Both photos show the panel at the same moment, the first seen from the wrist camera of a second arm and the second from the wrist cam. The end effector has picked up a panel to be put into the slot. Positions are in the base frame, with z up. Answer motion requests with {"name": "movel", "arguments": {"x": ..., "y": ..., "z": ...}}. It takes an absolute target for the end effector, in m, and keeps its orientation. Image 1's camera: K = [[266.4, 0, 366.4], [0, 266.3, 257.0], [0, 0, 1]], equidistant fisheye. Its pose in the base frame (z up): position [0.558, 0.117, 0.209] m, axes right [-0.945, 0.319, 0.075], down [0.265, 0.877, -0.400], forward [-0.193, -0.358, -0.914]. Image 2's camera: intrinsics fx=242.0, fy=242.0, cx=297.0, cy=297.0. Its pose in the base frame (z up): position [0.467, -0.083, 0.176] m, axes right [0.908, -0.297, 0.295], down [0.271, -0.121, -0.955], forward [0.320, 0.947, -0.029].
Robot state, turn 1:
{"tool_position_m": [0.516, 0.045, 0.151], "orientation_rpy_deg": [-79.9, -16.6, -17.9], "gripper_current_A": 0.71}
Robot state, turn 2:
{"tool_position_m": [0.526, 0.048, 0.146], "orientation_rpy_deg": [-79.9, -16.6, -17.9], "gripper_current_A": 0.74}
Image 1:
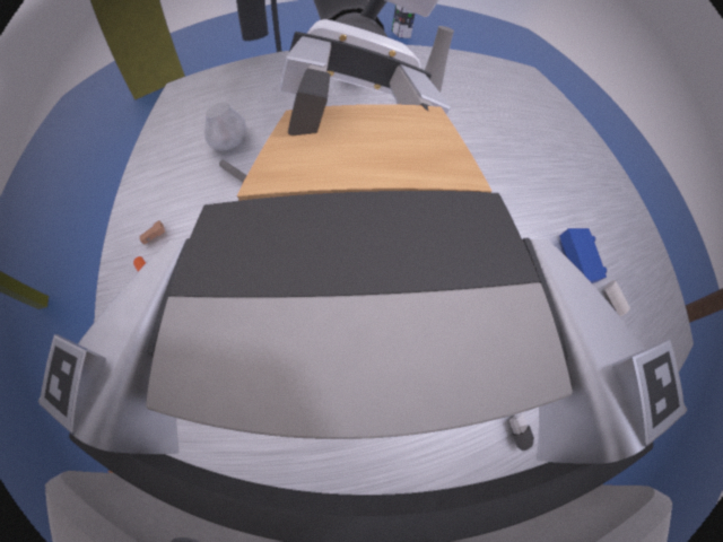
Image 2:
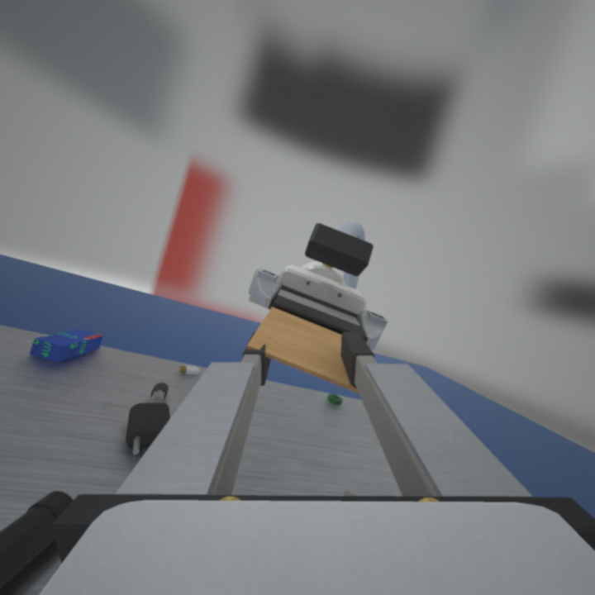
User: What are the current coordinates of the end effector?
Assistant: [0.526, 0.048, 0.146]
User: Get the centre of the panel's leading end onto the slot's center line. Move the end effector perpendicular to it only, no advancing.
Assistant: {"name": "movel", "arguments": {"x": 0.529, "y": 0.047, "z": 0.145}}
